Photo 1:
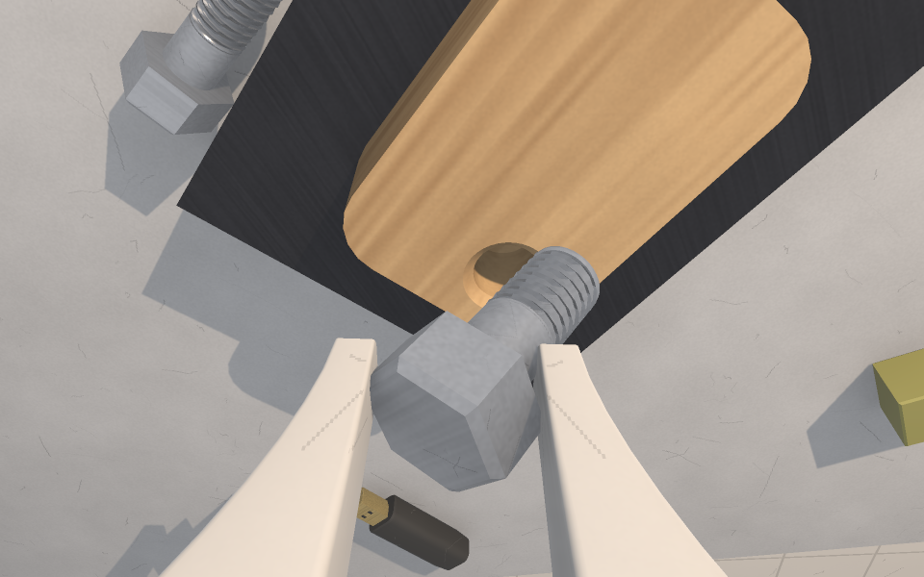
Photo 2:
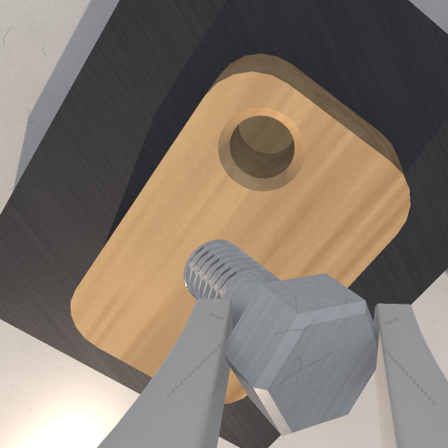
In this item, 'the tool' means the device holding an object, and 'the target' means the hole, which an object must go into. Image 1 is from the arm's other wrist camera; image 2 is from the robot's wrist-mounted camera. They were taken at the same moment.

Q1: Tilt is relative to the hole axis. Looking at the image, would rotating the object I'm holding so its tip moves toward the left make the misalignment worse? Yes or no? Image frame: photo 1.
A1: No
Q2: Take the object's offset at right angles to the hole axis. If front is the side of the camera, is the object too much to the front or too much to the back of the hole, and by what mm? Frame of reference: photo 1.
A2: Too much to the front, 14 mm.
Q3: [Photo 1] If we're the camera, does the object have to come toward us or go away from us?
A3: away from us
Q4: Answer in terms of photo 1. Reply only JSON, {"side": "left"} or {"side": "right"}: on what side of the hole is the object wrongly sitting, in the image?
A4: {"side": "right"}
